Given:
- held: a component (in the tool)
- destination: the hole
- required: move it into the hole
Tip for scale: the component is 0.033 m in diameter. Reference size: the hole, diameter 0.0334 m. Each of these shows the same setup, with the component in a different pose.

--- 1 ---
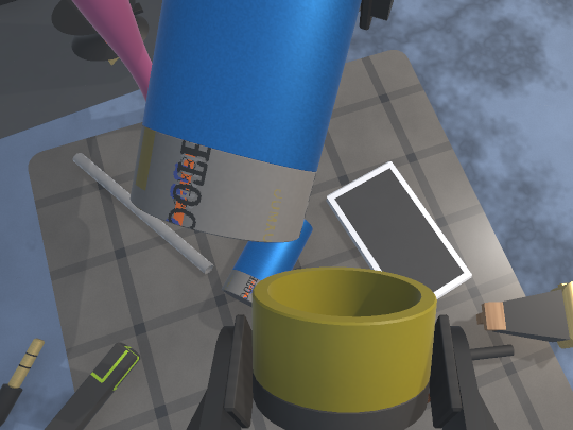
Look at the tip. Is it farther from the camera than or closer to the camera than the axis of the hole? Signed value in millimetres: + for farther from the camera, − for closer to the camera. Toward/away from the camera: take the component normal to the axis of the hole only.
-2

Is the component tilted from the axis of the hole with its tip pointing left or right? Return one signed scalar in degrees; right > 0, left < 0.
-13
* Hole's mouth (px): [344, 289]
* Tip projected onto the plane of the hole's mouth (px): [221, 291]

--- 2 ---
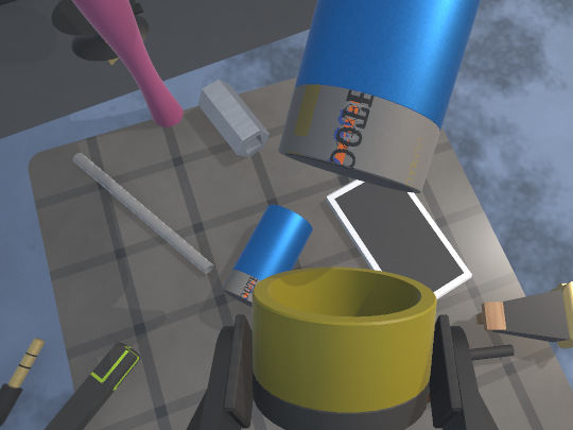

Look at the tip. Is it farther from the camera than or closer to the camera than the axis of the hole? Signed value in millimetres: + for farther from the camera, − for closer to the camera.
8

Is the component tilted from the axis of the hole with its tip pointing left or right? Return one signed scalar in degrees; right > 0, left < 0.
-14
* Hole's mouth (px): [344, 289]
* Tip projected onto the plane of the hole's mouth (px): [344, 279]

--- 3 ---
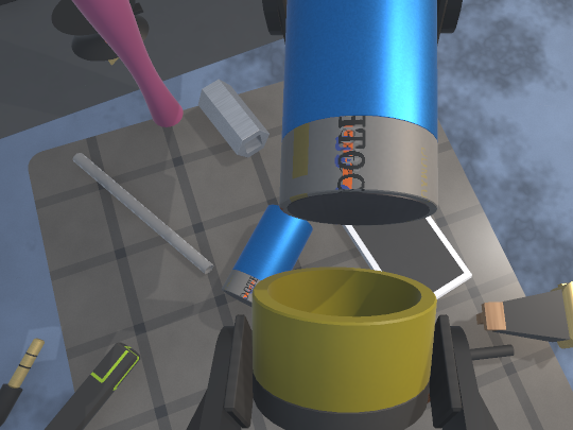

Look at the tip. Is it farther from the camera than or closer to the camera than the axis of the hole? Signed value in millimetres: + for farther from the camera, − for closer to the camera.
0

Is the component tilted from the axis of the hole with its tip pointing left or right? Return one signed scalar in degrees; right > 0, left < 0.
2
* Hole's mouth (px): [344, 289]
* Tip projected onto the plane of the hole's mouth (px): [354, 289]

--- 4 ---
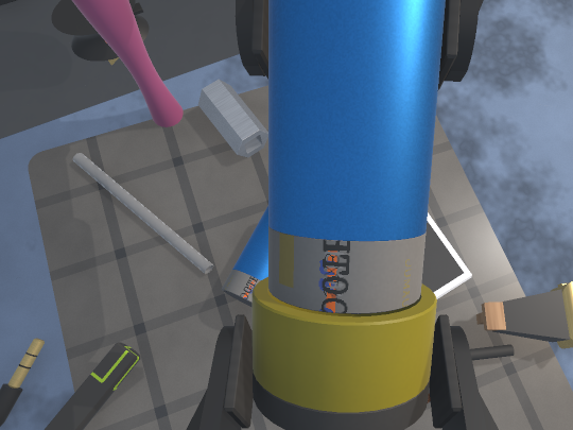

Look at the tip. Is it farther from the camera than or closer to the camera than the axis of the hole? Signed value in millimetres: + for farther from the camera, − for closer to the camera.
0

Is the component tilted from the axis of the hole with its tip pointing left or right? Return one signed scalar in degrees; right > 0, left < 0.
0
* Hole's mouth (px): [344, 289]
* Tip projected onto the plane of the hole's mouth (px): [344, 289]

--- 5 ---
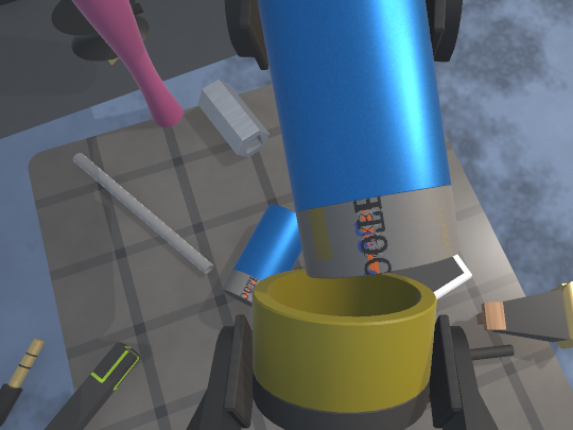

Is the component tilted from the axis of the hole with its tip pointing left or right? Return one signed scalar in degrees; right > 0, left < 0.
12
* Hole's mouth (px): [344, 289]
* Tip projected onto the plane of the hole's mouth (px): [380, 290]

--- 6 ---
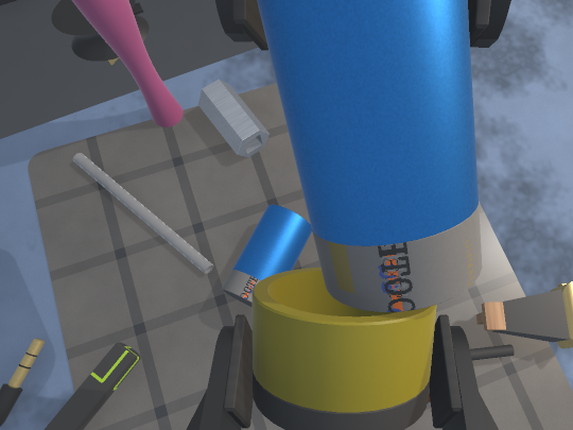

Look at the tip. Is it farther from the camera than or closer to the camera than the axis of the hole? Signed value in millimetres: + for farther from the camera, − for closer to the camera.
0

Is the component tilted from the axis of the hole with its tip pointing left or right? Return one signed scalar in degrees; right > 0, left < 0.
12
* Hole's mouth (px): [344, 289]
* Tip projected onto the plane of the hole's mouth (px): [399, 293]
